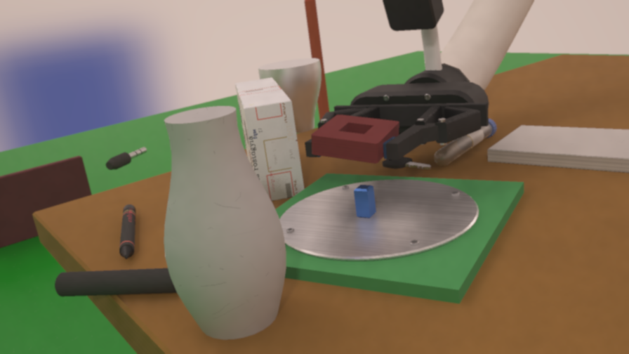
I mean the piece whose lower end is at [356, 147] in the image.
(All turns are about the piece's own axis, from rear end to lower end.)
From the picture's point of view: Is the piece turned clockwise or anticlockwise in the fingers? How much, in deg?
3.7° anticlockwise
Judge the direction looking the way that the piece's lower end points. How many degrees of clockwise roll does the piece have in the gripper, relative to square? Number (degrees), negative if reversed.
-3.7
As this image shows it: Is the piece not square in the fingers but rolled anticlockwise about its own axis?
yes
